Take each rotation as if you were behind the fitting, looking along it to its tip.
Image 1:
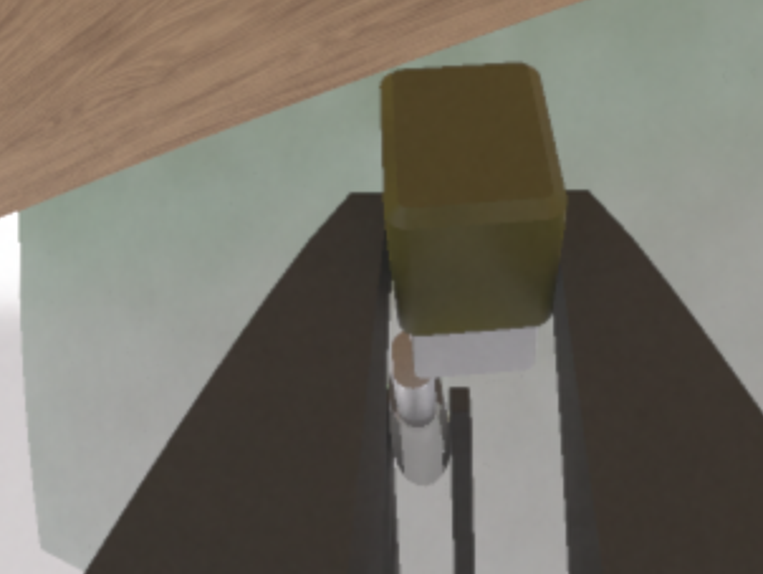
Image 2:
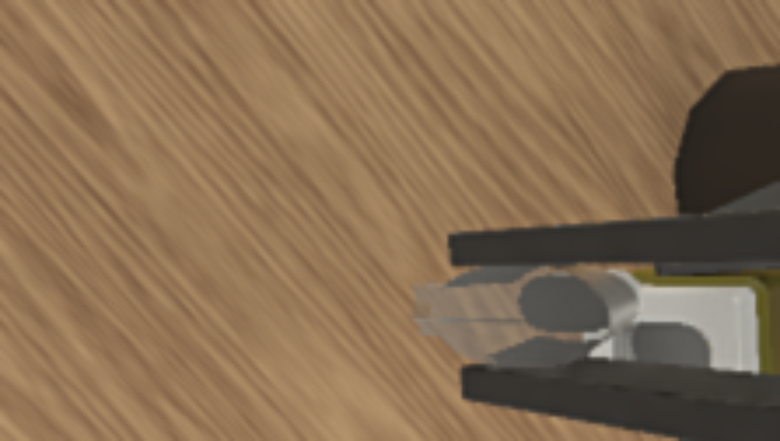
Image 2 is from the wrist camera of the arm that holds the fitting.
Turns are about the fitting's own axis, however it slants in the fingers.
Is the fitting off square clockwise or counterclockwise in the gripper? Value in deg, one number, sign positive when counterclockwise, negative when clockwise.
-4
